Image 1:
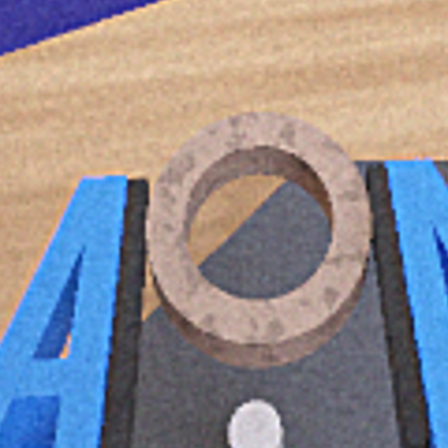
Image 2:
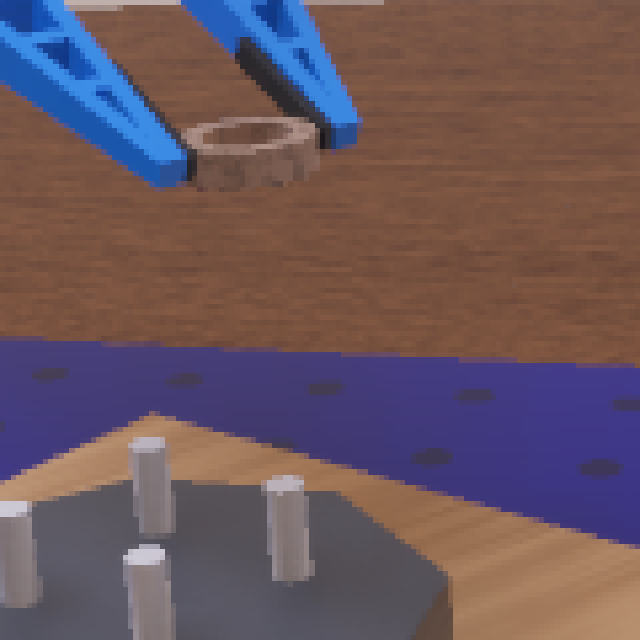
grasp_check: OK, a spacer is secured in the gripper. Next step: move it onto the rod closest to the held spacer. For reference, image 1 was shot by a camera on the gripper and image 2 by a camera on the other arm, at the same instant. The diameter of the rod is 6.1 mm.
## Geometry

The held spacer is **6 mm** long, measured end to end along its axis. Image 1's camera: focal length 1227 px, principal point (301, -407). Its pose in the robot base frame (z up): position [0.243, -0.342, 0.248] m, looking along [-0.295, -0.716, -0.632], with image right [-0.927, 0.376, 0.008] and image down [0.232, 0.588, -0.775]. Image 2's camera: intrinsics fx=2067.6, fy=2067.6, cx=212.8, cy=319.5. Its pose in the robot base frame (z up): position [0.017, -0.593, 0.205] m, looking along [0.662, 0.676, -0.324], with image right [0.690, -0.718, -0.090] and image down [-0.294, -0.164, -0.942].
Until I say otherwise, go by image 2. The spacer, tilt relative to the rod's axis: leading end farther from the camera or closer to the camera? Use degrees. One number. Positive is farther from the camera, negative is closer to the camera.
0
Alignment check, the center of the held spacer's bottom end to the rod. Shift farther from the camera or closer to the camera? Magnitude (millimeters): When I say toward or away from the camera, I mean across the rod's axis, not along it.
0 mm
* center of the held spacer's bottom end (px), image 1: (259, 247)
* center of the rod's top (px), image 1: (255, 430)
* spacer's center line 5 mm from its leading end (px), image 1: (259, 222)
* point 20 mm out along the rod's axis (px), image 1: (252, 367)
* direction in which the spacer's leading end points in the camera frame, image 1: [-0.01, 0.78, 0.63]
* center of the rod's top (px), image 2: (284, 483)
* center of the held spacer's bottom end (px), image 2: (249, 171)
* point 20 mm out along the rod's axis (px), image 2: (273, 361)
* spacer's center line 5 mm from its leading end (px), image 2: (246, 138)
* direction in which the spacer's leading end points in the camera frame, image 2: [0.09, 0.94, 0.32]
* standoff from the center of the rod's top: 50 mm
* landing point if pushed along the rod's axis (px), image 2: (277, 485)
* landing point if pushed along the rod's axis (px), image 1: (265, 430)
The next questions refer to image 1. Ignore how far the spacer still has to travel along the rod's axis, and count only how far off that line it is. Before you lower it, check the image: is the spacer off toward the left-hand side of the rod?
No
